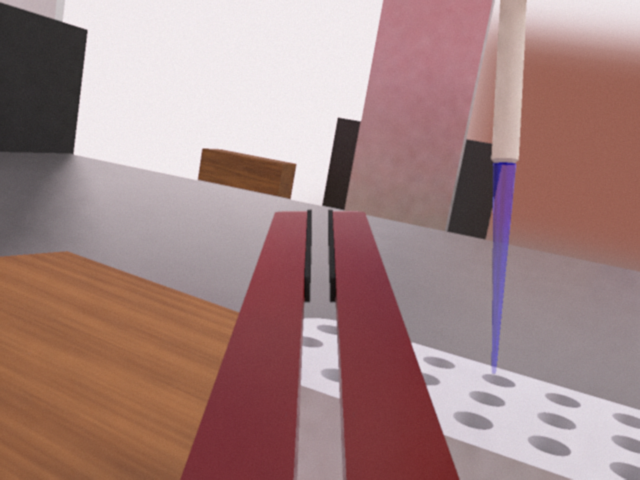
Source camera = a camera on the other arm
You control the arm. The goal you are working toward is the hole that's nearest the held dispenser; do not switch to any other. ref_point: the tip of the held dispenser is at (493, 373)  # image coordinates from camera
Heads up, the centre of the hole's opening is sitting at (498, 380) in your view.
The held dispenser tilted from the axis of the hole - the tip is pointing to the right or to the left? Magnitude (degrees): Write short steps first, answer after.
Tip at (493, 373)
50 mm back along its center line: (504, 173)
If it were straight, that would be at (538, 175)
The difference has a component of 34.9 px to the left
At about 4.24 px/mm, that's 34.9 / 4.24 = 8.2 mm
Its rear end leans asin(8.2 / 50) = 9° that way, so its tip points to the right
=> 9° right

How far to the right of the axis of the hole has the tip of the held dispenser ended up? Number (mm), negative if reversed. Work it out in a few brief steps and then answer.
Tip at (493, 373), hole at (498, 380)
Gap along the axis ≈ 1.8 mm
Pushed straight in, it lands at (492, 380)
Its miss has a component of 6.4 px to the left
Scale that way ≈ 4.17 px/mm
Offset = 6.4 / 4.17 = 1.5 mm
=> -1.5

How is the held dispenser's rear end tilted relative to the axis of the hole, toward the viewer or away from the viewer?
away
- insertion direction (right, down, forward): [-0.17, 0.97, 0.16]
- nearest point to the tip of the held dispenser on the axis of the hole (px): (500, 373)
